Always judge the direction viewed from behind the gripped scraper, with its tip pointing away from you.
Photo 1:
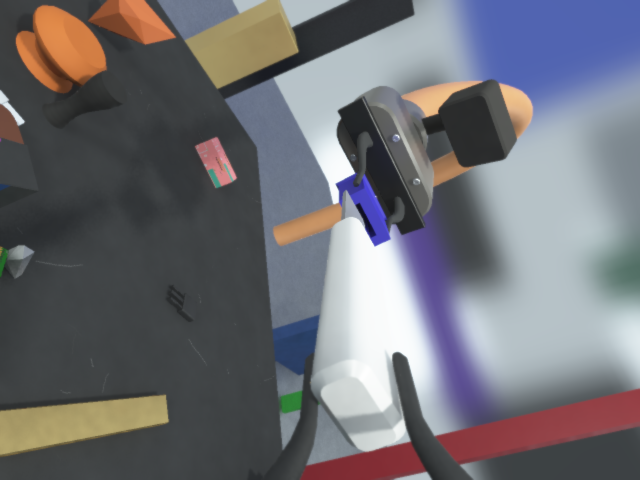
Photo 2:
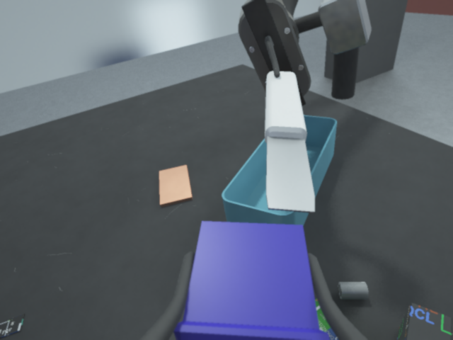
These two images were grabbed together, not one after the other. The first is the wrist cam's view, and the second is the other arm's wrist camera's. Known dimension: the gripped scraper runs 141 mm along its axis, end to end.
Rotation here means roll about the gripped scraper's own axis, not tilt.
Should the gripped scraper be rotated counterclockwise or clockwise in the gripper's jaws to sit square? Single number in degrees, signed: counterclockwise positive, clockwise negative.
-29
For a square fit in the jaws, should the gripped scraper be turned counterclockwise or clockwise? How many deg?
clockwise, 29°
